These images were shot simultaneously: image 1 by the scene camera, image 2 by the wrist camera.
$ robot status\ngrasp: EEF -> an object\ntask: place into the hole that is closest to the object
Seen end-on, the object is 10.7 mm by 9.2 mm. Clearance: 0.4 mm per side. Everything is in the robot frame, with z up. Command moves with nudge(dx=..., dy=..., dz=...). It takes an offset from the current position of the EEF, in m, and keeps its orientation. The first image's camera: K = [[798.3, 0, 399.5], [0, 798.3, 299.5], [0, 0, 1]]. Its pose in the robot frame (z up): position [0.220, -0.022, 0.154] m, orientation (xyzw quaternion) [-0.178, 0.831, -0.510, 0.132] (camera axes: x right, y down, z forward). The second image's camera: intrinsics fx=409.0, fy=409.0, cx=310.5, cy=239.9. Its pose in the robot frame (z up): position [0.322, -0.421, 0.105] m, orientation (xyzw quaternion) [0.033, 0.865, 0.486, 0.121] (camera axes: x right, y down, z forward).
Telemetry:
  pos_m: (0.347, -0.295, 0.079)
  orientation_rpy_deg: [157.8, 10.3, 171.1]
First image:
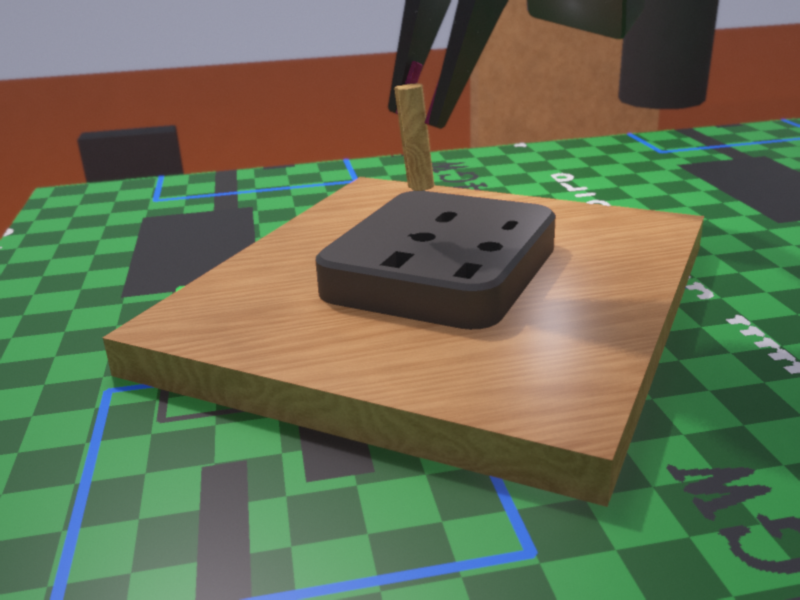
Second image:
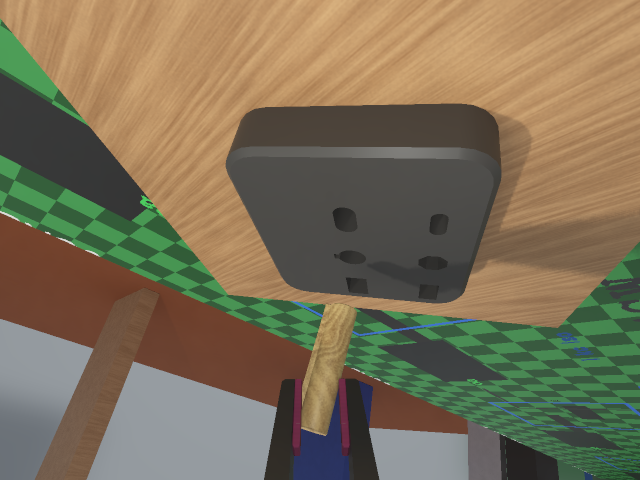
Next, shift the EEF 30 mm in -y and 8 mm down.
nudge(dx=0.000, dy=-0.030, dz=-0.008)
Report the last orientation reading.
[157.8, 10.3, 171.1]
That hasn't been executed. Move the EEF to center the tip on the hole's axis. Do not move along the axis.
nudge(dx=0.000, dy=0.001, dz=0.000)
